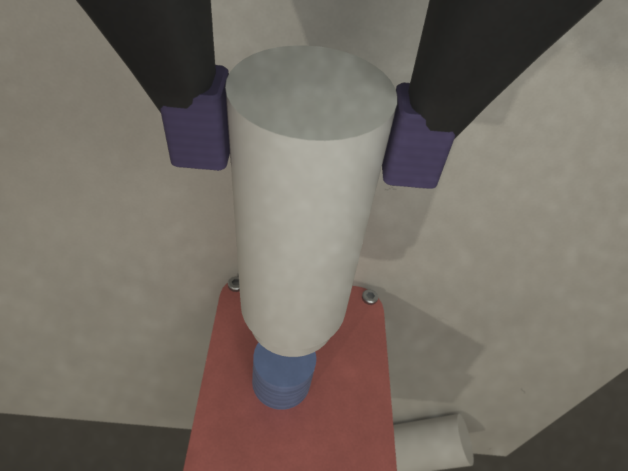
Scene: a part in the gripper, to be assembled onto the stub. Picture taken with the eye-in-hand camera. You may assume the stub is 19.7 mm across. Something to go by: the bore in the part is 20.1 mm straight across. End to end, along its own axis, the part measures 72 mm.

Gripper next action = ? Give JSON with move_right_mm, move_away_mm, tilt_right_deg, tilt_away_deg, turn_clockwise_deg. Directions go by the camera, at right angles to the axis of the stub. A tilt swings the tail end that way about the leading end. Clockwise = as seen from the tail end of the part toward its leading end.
{"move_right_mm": -0.4, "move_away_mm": -0.8, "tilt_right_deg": 2, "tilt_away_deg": 2, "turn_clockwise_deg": 0}
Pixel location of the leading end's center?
[292, 317]
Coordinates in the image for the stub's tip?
[285, 357]
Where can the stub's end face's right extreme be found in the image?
[316, 361]
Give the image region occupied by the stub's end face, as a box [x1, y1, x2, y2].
[253, 329, 316, 387]
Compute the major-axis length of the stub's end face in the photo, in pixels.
63 px
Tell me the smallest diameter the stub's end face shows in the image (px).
57 px
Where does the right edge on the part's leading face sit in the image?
[335, 323]
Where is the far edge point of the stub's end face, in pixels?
[289, 330]
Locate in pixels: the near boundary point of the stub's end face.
[280, 386]
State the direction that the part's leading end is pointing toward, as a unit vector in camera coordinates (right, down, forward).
[-0.08, 0.65, 0.75]
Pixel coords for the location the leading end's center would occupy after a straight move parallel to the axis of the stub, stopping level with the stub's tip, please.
[286, 354]
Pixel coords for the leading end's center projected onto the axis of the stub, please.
[290, 320]
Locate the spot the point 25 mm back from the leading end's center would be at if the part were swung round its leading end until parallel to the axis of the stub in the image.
[301, 261]
